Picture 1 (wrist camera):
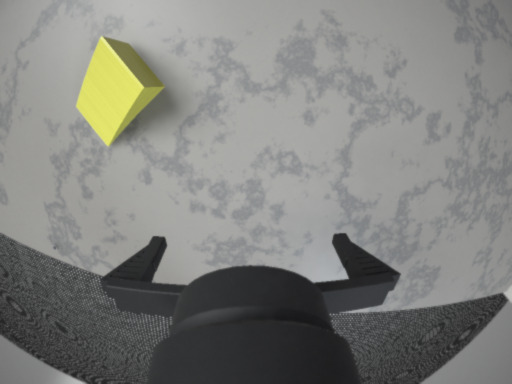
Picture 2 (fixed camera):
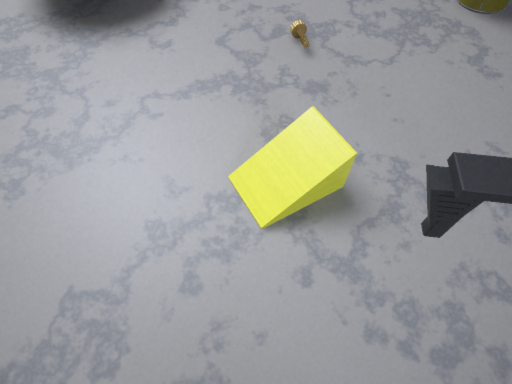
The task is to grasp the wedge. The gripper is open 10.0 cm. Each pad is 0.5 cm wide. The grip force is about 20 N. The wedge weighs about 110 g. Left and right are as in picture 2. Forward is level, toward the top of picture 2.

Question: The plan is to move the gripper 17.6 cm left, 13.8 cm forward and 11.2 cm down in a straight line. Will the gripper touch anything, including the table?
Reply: Yes.
